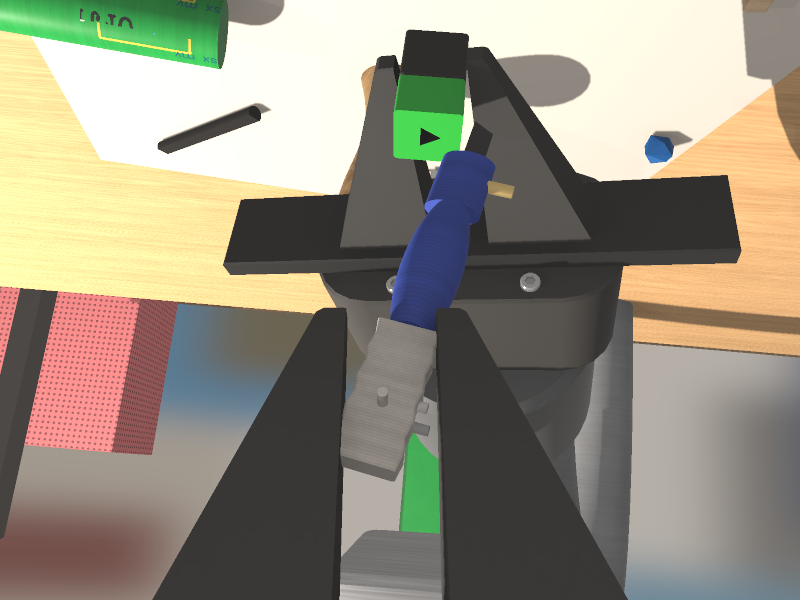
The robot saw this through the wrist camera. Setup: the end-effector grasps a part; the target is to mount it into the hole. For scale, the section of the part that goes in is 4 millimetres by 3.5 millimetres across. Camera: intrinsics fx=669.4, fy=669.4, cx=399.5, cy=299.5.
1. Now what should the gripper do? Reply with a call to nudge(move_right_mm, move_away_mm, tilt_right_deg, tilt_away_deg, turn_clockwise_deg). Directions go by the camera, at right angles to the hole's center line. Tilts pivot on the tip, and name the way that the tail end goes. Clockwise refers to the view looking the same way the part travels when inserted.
nudge(-9.4, 4.1, 11, 4, 0)
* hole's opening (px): (427, 137)
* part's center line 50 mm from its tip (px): (398, 364)
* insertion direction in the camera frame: [0.10, -0.83, 0.55]
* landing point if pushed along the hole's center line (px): (480, 123)
